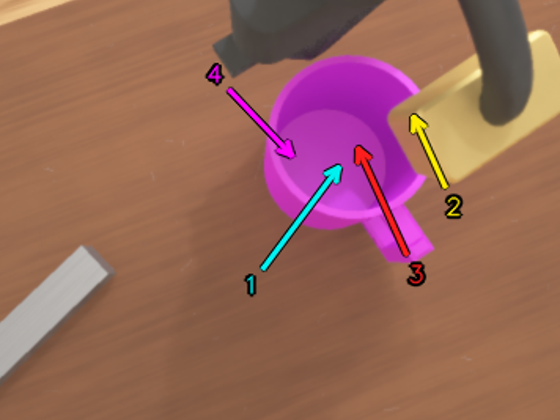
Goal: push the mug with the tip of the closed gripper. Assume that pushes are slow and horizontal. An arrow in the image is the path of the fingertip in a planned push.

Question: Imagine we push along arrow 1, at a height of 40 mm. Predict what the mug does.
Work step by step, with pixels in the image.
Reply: The push goes from (263, 268) to (338, 167).
In the image, it goes mostly up.
The center of mass is at (341, 164).
The push's line passes through the center of mass.
Pushing up, through the center of mass, slides it with almost no turn.
Answer: It slides along with almost no turn.
